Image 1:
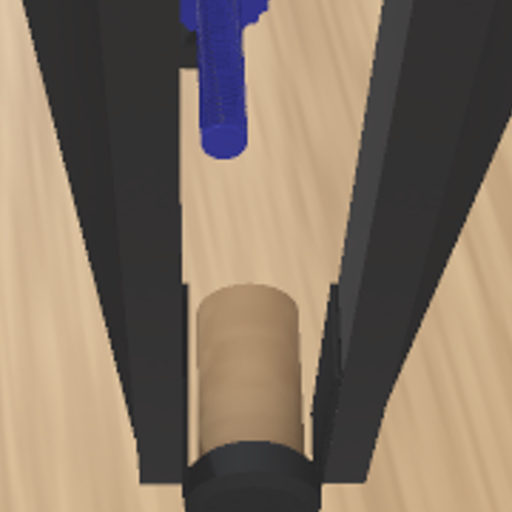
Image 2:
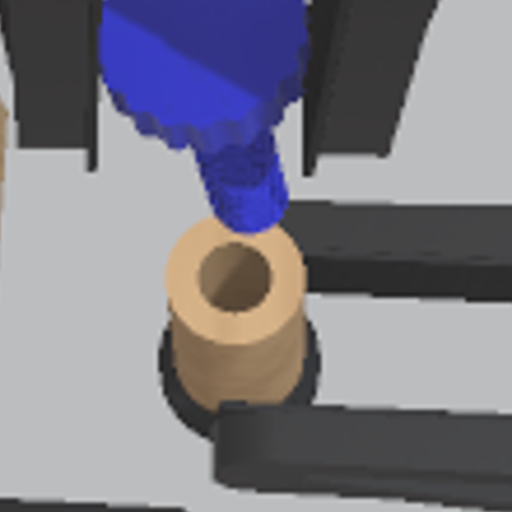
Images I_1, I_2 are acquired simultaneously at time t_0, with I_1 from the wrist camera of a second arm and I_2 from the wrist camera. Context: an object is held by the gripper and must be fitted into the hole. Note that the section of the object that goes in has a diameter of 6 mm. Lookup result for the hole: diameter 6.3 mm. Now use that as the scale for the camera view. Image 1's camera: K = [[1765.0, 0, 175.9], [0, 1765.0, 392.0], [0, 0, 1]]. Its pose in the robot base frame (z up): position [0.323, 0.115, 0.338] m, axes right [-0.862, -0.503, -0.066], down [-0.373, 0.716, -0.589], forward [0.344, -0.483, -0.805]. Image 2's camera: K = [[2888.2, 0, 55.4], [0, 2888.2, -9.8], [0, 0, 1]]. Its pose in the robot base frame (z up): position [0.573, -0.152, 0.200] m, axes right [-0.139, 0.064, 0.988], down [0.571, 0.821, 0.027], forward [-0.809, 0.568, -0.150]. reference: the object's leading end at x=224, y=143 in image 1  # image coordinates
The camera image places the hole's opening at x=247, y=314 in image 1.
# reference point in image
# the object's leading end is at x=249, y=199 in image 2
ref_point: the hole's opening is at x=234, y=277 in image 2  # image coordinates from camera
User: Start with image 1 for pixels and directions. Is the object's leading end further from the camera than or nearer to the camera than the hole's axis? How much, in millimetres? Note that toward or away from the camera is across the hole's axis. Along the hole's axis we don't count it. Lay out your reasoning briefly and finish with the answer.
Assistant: Image 1: tip at x=224, y=143, hole at x=247, y=314
Image 2: tip at x=249, y=199, hole at x=234, y=277
Let g be the gap along the axis, d the offset away from image 1's camera, and s the offset to the right in image 1
s ≈ -2.3 mm
In image 1 it looks 20.8 mm out along the axis: 0.81 g - 0.58 d = 20.8
In image 2 it looks 1.4 mm across the axis (right is positive): -1.0 d + 0.09 s = 1.4
Solving: g = 24.5 mm, d = -1.6 mm
Answer: Nearer, 1.6 mm
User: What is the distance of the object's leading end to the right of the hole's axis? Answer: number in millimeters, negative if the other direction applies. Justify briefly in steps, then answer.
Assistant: Tip at x=224, y=143, hole at x=247, y=314
Gap along the axis ≈ 24.5 mm
Pushed straight in, it lands at x=227, y=306
Its miss has a component of 19.9 px to the left
Scale that way ≈ 8.74 px/mm
Offset = 19.9 / 8.74 = 2.3 mm
Answer: -2.3
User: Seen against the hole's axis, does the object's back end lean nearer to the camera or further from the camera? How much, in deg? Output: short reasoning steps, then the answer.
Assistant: Tip at x=224, y=143
20 mm back along its center line: x=219, y=35
If it were straight, that would be at x=221, y=24
The difference has a component of 9.9 px further from the camera
At about 5.61 px/mm, that's 9.9 / 5.61 = 1.8 mm
Its back end leans asin(1.8 / 20) = 5° that way, so its tip points nearer to the camera
Answer: Further, 5°
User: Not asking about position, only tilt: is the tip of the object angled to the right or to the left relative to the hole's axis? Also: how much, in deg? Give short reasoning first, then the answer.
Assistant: Tip at x=224, y=143
20 mm back along its center line: x=219, y=35
If it were straight, that would be at x=221, y=24
The difference has a component of 2.1 px to the left
At about 7.79 px/mm, that's 2.1 / 7.79 = 0.3 mm
Its back end leans asin(0.3 / 20) = 1° that way, so its tip points to the right
Answer: Right, 1°
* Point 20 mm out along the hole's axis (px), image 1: x=243, y=180
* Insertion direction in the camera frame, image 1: [0.00, 0.84, -0.55]
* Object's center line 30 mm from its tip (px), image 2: x=203, y=43
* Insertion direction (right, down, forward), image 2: [0.07, 0.42, 0.90]
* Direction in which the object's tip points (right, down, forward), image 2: [0.16, 0.41, 0.90]
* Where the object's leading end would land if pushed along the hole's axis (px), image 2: x=253, y=304
